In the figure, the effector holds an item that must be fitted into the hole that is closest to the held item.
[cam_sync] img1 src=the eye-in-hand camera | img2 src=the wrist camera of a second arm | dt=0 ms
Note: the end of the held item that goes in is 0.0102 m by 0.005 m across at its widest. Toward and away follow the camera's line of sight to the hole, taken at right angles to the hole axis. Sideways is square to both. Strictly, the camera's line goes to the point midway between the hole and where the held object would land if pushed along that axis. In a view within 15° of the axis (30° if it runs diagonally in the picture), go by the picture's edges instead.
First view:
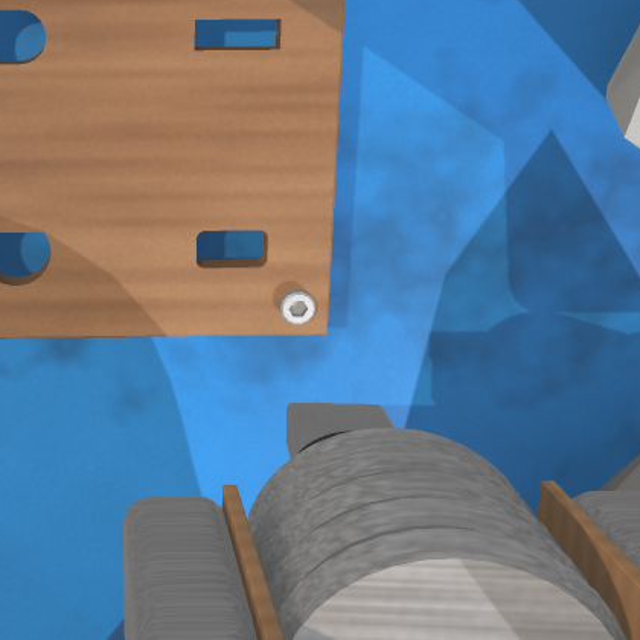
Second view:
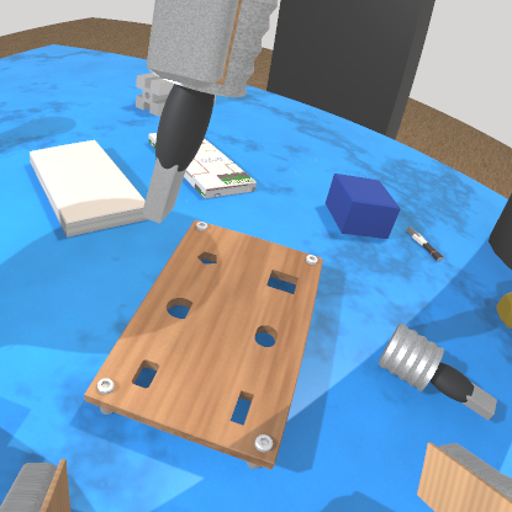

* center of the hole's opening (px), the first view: (231, 249)
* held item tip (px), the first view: (334, 424)
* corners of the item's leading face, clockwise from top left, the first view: (288, 402), (380, 404), (379, 446), (287, 444)
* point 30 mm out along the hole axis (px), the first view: (259, 314)
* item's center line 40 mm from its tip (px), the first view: (401, 588)
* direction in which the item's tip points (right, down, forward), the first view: [0.09, -0.13, 0.99]
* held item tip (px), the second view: (158, 211)
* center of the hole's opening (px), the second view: (145, 373)
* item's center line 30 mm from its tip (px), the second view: (192, 95)
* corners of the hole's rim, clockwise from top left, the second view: (143, 358), (160, 364), (147, 389), (130, 382)
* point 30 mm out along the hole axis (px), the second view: (149, 312)
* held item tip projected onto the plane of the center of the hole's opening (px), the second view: (147, 380)
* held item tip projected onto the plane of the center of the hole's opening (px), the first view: (246, 239)
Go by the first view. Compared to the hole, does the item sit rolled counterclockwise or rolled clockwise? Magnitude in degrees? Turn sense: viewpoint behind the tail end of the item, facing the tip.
0°
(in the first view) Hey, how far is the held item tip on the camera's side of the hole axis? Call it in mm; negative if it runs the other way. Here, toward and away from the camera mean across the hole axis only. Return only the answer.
0.5
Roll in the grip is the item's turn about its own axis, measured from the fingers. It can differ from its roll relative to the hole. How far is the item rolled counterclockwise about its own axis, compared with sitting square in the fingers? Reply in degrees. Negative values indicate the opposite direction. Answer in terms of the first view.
0
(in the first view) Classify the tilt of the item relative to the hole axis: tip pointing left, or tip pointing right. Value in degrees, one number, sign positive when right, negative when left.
1
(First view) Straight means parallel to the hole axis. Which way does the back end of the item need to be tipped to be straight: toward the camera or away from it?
The back end needs to be tipped away from the camera.
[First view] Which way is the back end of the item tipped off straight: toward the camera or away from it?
The back end is tipped toward the camera.
